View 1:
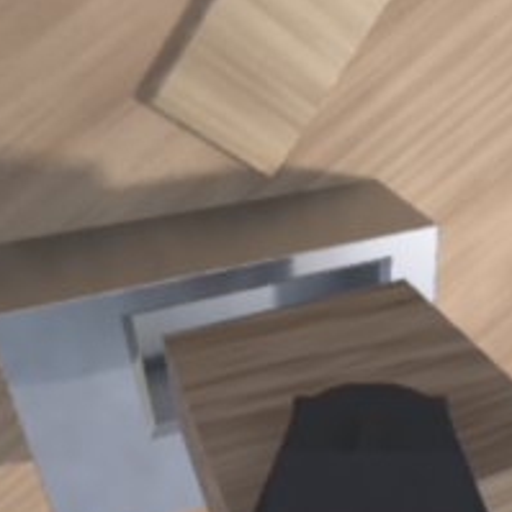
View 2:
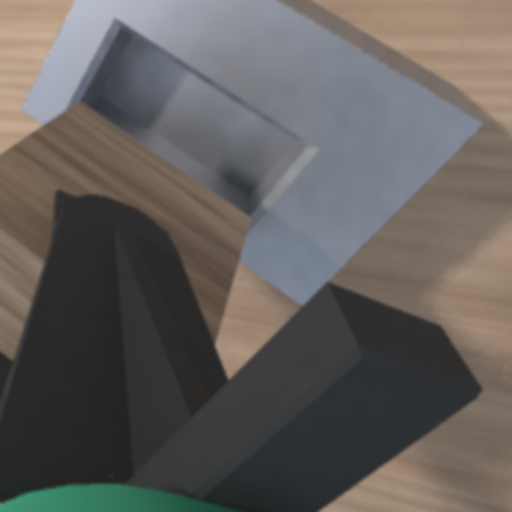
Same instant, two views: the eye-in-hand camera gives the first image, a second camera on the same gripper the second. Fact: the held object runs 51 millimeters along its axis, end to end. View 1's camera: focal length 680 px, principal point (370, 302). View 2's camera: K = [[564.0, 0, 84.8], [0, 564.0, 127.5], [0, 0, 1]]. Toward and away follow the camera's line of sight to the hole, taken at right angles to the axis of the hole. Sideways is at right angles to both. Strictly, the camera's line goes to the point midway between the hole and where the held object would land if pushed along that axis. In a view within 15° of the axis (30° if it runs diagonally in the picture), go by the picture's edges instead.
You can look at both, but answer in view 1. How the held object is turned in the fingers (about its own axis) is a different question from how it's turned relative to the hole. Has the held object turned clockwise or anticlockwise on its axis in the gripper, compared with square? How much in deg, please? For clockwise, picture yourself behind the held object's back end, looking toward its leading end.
0°
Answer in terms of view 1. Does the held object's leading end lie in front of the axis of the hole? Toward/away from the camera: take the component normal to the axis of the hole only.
yes
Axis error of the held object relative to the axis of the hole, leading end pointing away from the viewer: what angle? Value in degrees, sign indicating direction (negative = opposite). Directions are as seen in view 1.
0
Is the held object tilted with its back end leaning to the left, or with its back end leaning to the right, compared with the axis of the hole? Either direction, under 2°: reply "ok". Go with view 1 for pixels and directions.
ok
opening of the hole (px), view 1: (272, 346)
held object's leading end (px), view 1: (293, 350)
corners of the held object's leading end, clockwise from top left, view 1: (160, 333), (403, 276), (401, 363), (178, 427)
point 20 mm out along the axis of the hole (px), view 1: (305, 401)
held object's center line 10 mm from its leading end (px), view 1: (313, 380)
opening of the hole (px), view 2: (179, 132)
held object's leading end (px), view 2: (140, 190)
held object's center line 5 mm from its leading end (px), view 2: (134, 199)
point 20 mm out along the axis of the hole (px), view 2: (157, 161)
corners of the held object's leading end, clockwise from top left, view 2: (80, 100), (251, 217), (200, 278), (43, 166)
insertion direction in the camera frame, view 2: [0.38, -0.31, 0.87]
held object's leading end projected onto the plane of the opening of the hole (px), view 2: (160, 163)
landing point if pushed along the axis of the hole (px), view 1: (266, 307)
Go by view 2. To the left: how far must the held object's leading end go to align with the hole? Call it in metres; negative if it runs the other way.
-0.0043
